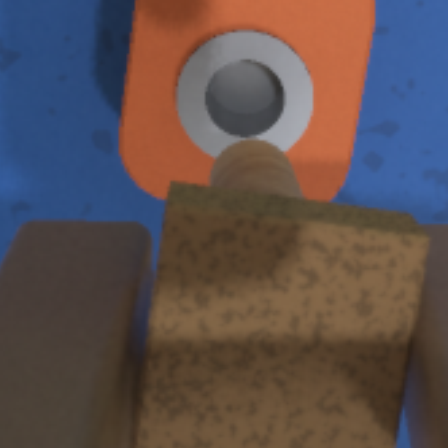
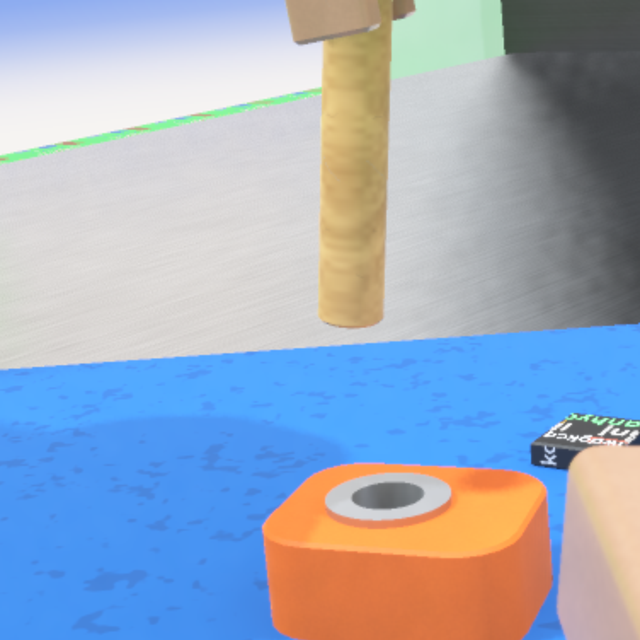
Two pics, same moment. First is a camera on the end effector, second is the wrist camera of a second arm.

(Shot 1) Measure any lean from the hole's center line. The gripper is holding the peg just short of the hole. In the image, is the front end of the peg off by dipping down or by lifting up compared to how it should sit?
down

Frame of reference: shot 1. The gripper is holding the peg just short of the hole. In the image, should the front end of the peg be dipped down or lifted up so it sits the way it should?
up

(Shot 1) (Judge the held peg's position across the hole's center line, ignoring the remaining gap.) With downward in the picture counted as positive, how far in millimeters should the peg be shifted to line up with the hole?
-4.0 mm
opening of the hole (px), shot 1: (245, 98)
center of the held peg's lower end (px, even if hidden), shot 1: (252, 180)
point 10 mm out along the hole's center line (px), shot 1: (244, 111)
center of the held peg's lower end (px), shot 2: (350, 319)
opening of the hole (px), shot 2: (387, 495)
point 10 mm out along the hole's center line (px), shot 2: (383, 448)
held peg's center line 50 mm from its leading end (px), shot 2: (356, 68)
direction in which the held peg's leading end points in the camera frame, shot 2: [-0.01, 0.97, 0.25]
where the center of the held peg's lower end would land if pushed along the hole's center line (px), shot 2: (367, 497)
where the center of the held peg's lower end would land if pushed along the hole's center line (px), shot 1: (251, 119)
